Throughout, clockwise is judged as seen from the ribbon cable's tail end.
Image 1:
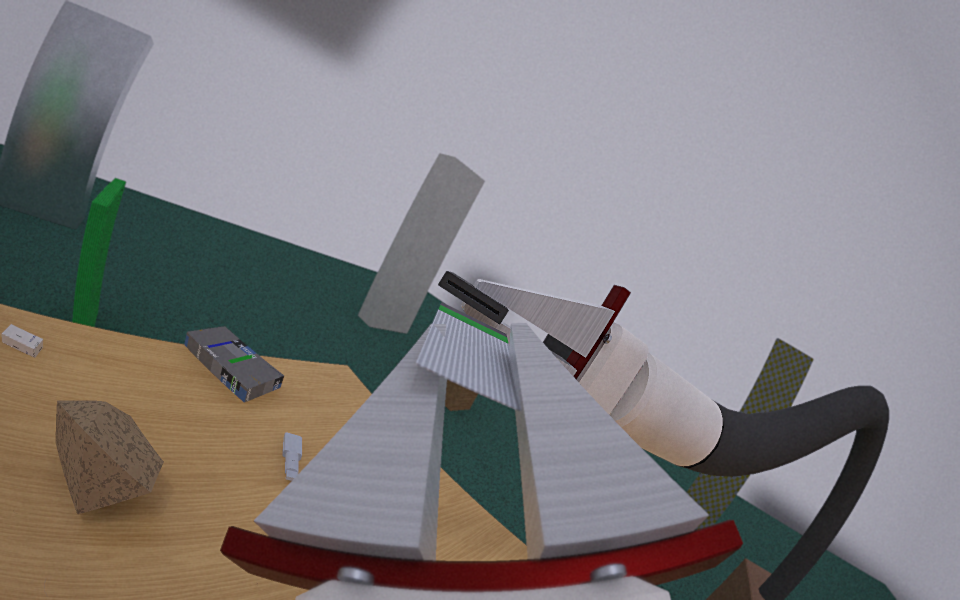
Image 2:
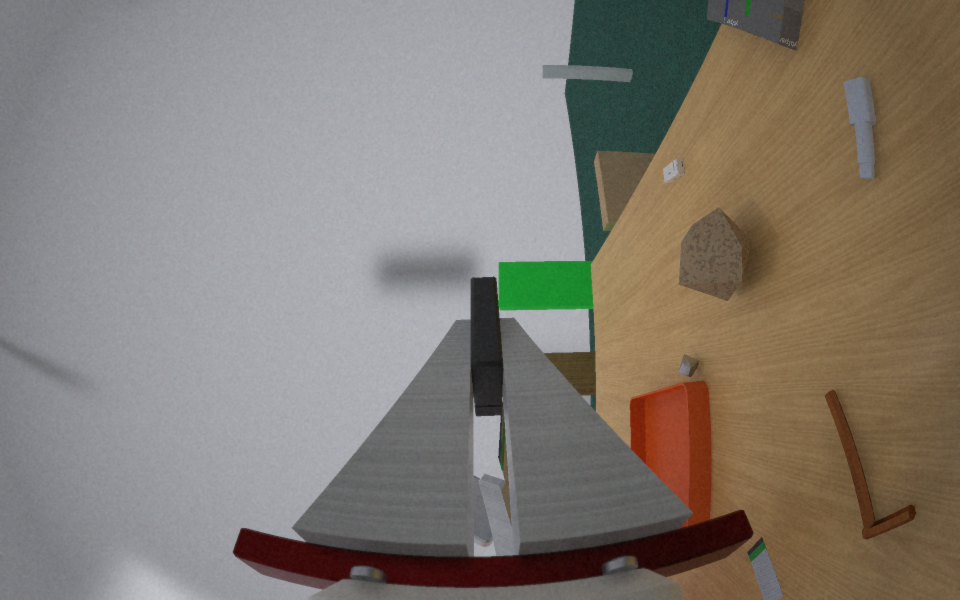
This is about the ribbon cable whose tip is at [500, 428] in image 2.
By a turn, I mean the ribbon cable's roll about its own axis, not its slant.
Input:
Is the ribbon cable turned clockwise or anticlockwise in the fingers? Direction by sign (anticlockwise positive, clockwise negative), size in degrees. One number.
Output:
-28

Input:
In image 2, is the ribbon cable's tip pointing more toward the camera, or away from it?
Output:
Toward

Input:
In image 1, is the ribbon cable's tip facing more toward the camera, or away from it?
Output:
Away

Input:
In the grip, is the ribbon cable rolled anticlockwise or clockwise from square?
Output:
Clockwise
